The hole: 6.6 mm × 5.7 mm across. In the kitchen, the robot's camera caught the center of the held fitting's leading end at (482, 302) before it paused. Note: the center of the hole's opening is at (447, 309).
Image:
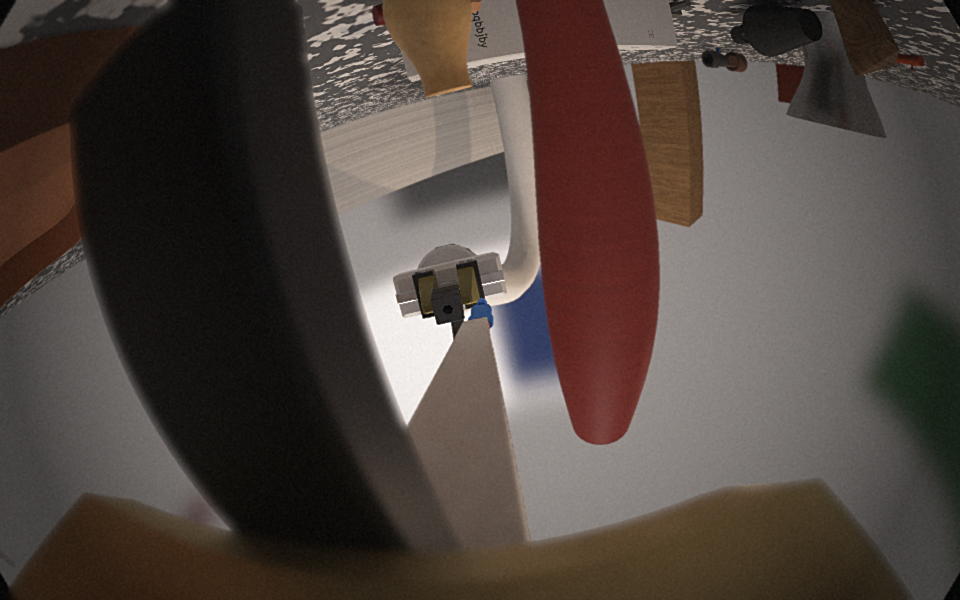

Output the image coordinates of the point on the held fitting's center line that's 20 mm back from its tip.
(481, 310)
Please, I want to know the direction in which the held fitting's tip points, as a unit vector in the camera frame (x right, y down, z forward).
[0.03, -0.20, 0.98]
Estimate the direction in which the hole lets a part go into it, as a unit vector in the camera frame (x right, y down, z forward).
[-0.10, -0.30, 0.95]
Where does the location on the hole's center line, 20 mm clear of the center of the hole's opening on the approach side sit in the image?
(448, 321)
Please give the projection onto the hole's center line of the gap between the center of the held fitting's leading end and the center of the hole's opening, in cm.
0.44 cm
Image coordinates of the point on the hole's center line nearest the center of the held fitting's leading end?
(447, 312)
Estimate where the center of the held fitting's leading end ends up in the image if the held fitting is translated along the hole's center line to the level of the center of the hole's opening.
(481, 300)
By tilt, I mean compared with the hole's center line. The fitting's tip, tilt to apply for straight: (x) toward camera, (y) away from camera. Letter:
x
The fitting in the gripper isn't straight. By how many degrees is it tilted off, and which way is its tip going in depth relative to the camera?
7°, tip away from the camera
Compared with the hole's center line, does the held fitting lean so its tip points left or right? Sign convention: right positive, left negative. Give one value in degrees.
6
